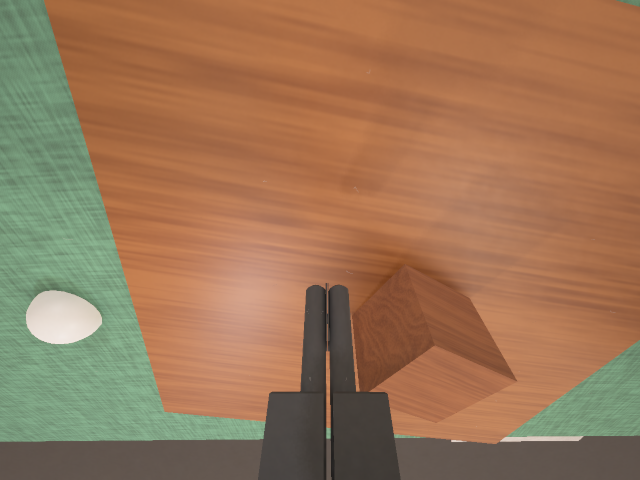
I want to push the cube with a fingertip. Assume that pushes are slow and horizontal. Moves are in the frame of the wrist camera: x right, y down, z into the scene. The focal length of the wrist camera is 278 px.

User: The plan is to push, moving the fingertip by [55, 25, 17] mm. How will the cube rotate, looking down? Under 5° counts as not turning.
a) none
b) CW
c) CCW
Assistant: b

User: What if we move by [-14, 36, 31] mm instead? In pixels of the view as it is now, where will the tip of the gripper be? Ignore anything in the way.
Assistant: [303, 337]

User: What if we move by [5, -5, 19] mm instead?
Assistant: [335, 275]

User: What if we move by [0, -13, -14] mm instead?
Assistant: [327, 267]
